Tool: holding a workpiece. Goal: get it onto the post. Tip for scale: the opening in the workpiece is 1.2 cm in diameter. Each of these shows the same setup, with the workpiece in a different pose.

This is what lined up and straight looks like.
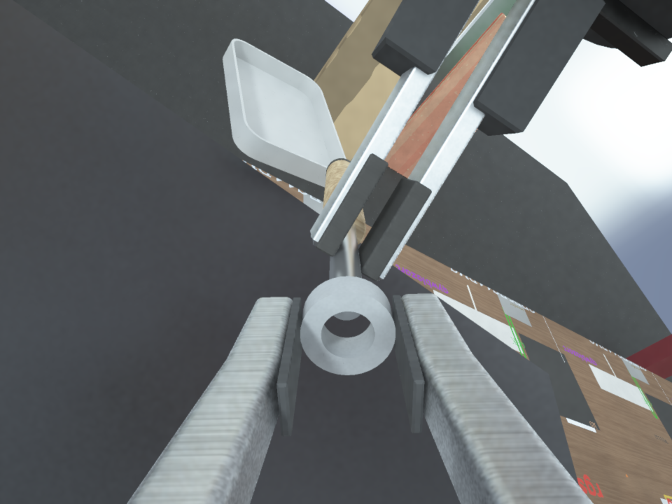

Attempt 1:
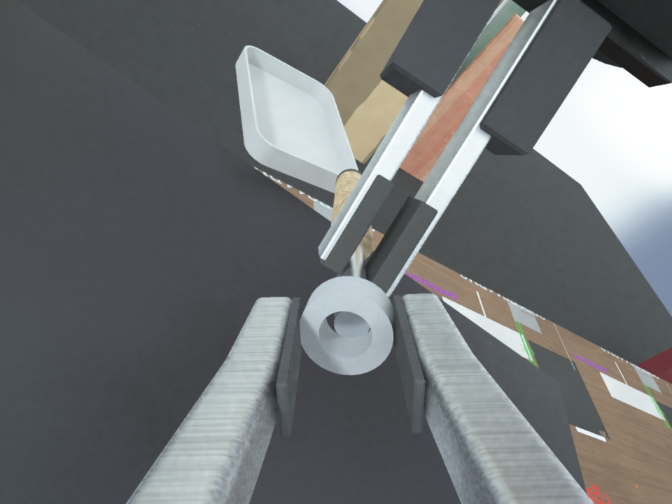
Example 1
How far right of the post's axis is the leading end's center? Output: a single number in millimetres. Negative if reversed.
-0.5
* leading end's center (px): [350, 316]
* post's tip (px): [352, 324]
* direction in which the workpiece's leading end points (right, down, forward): [0.14, -0.37, 0.92]

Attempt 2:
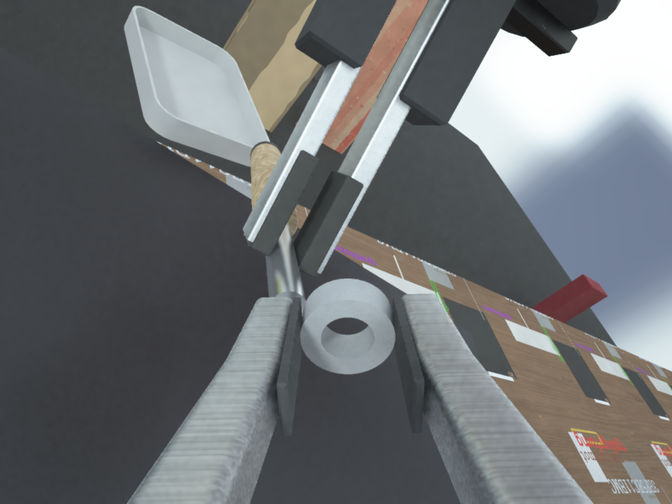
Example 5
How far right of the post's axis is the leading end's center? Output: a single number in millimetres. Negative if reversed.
13.5
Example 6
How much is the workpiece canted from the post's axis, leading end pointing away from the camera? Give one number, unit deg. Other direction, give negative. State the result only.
-2
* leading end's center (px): [347, 315]
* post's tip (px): [288, 307]
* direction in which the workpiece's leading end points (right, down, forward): [0.01, -0.49, 0.87]

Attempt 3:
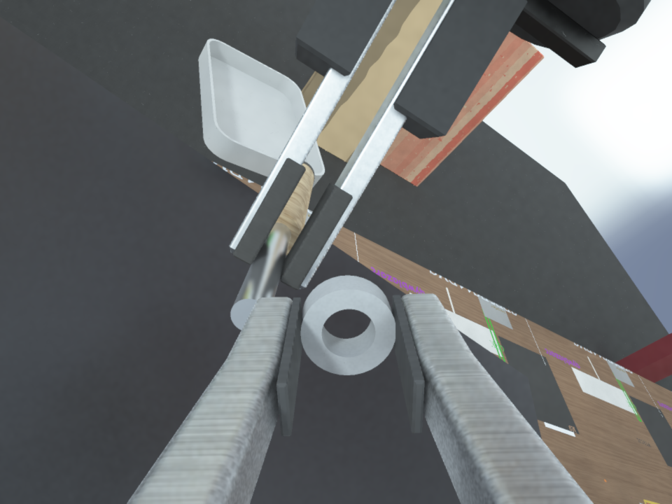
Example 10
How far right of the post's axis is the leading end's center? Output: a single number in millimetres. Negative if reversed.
22.9
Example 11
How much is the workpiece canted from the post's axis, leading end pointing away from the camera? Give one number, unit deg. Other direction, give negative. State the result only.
4
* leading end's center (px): [346, 316]
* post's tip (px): [249, 315]
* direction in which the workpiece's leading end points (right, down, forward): [-0.04, -0.31, 0.95]

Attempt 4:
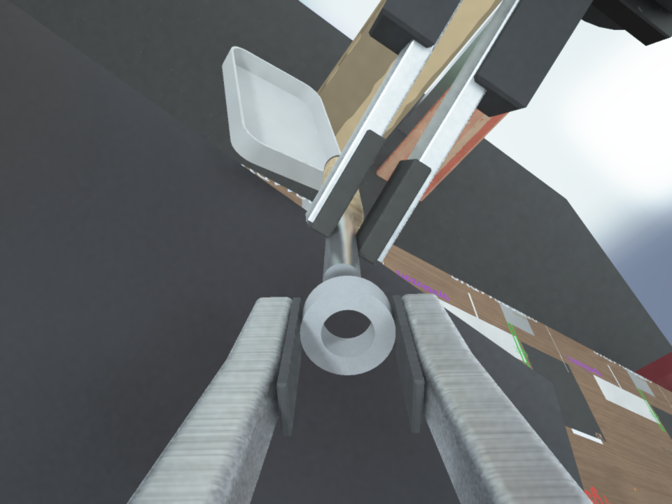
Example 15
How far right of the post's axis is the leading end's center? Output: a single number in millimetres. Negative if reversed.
0.9
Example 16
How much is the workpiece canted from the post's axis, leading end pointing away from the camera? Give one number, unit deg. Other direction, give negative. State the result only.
0
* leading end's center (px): [347, 316]
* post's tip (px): [342, 281]
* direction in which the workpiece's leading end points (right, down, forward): [0.00, -0.33, 0.94]

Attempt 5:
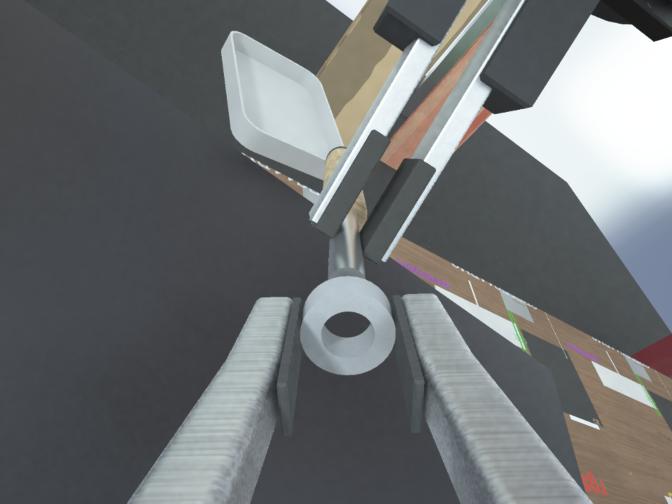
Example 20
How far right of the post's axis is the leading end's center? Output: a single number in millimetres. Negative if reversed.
-0.3
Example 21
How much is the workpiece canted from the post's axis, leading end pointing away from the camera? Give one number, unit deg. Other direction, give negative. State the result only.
0
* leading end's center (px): [347, 316]
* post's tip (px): [347, 285]
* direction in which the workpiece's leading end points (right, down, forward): [0.00, -0.37, 0.93]

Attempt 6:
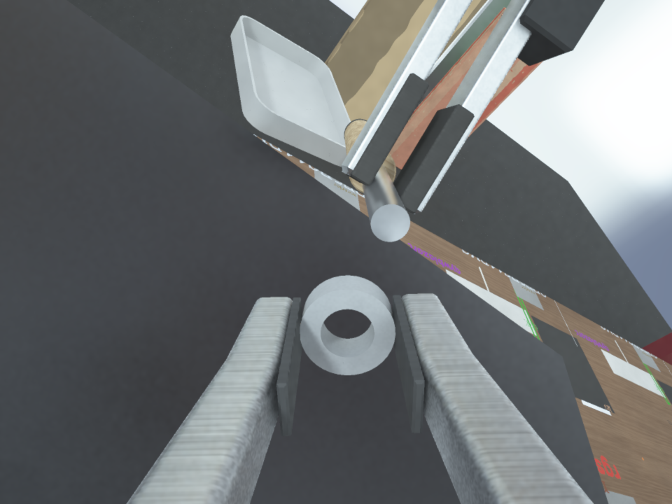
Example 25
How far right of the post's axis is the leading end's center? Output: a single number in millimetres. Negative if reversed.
-13.4
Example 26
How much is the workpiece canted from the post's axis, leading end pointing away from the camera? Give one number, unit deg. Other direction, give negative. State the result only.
3
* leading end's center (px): [347, 316]
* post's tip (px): [390, 223]
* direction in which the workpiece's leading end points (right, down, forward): [0.02, -0.32, 0.95]
